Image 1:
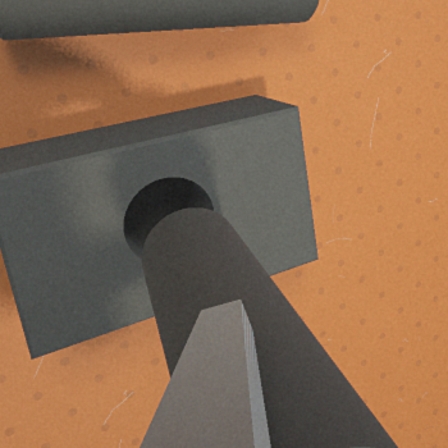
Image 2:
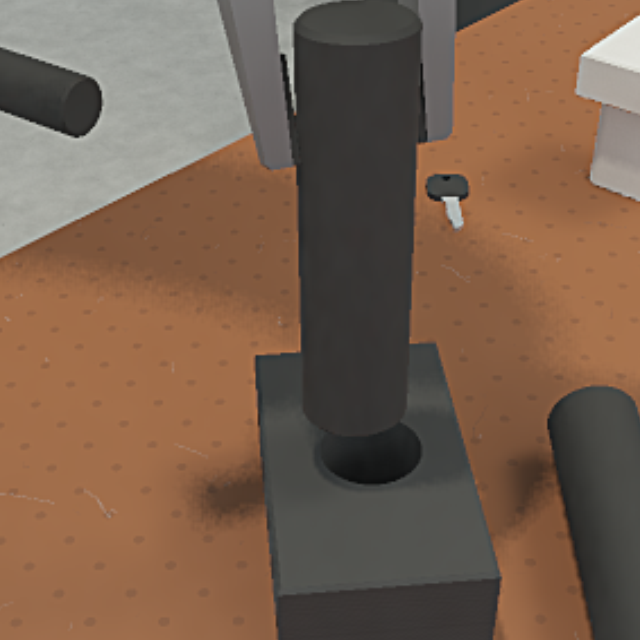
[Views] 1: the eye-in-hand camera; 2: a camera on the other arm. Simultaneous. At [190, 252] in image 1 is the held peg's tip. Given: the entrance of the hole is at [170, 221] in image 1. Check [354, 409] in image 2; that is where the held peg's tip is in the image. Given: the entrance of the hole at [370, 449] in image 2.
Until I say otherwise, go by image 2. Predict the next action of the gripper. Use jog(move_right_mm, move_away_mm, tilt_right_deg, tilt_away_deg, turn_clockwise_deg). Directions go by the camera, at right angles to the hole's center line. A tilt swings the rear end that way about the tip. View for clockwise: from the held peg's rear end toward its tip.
jog(4.8, 1.8, 0, -6, 0)
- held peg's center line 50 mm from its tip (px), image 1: [231, 337]
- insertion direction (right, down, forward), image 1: [-0.44, -0.17, 0.88]
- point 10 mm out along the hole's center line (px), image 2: [371, 423]
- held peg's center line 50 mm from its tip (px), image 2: [355, 245]
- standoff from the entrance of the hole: 16.5 mm
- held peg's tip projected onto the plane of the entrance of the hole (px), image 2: [353, 453]
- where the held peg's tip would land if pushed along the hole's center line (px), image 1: [176, 235]

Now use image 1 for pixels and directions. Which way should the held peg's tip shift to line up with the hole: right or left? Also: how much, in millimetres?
left, 1.8 mm

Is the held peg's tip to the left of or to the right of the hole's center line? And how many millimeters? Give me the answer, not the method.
right, 1.8 mm
